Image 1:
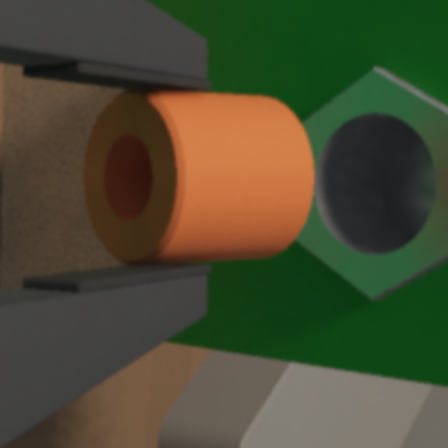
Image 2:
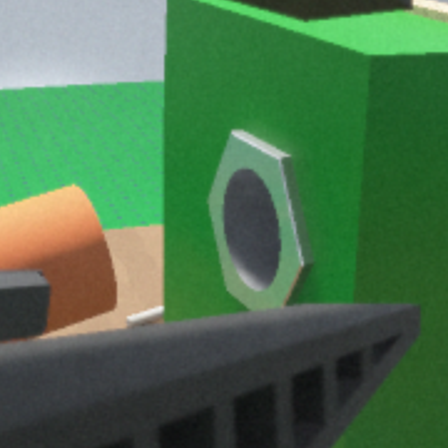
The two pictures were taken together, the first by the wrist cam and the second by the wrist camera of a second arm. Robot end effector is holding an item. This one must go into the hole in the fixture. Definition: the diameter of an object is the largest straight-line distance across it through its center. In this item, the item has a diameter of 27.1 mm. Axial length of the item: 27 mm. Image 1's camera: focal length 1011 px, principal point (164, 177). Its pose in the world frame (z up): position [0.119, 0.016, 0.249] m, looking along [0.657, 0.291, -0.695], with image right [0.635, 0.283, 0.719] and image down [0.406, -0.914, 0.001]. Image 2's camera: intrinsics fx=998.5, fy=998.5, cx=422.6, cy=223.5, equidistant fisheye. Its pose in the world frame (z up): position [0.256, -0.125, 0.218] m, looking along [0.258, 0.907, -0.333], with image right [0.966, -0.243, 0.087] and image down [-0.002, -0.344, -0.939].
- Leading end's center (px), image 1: (256, 177)
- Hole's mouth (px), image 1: (372, 183)
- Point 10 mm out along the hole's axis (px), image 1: (343, 183)
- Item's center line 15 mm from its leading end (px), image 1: (186, 177)
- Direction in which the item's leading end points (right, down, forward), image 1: [0.80, 0.00, 0.60]
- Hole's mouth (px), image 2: (250, 229)
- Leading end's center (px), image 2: (91, 248)
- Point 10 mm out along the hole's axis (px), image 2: (210, 235)
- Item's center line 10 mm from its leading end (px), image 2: (46, 263)
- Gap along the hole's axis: 37.5 mm
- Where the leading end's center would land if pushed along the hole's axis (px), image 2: (249, 224)
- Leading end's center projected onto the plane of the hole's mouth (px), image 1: (377, 180)
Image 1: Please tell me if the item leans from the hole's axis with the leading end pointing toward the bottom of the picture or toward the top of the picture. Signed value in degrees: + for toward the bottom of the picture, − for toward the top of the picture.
-1
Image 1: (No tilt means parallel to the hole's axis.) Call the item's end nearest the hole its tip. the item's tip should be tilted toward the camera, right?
no
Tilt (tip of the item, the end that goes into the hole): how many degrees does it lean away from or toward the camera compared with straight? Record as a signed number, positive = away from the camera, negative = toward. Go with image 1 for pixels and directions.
-9°
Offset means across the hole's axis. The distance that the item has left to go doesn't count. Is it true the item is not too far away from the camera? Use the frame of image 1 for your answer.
Yes
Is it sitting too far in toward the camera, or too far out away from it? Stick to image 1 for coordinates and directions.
Too far in toward the camera
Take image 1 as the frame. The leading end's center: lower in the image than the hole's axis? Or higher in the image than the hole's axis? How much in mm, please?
0.6 mm higher
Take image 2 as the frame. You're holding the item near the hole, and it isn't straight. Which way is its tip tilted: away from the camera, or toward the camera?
toward
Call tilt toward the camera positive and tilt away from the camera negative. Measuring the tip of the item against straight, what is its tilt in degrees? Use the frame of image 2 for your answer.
+3°
